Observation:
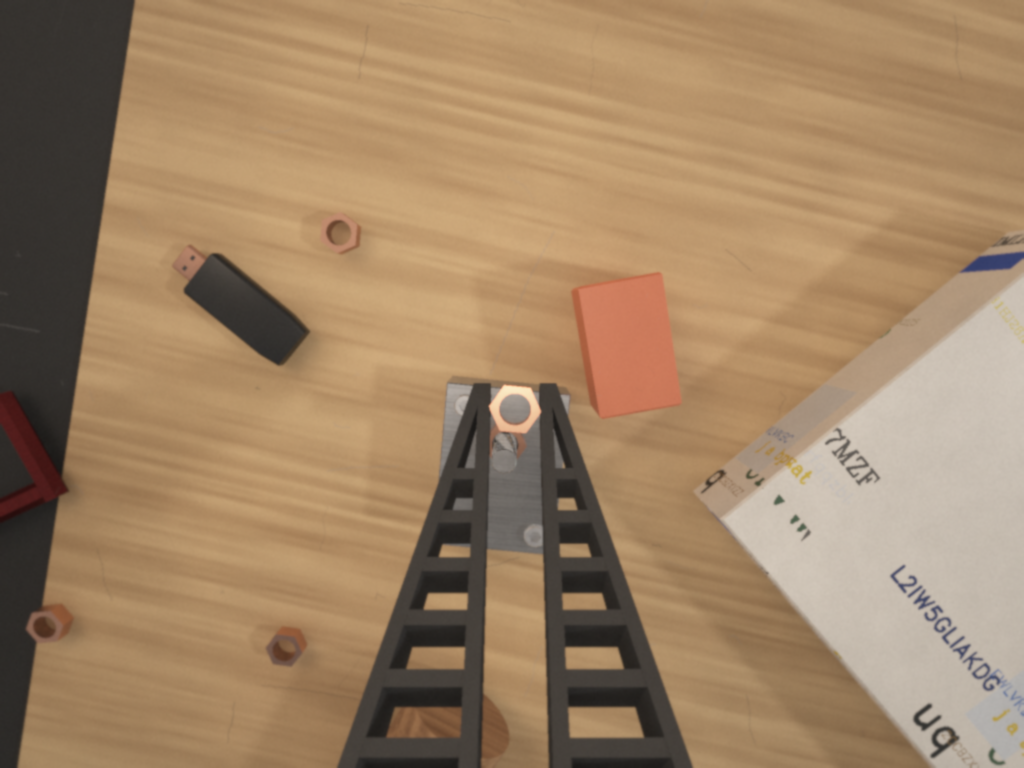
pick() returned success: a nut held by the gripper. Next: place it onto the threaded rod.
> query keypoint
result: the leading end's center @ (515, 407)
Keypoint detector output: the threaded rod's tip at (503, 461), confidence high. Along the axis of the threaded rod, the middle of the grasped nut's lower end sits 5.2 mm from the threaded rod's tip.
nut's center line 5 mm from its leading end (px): (515, 409)
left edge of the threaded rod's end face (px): (491, 461)
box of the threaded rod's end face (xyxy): [491, 449, 516, 473]
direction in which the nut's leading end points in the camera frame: [0.00, -0.06, 1.00]
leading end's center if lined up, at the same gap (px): (503, 466)
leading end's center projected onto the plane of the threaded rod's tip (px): (515, 403)
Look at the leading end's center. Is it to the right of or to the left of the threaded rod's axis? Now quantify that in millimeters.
right, 3 mm
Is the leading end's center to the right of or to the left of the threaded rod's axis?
right
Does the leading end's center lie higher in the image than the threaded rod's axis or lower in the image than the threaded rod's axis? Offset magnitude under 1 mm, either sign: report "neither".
higher
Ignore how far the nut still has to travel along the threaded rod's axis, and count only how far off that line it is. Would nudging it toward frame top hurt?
Yes
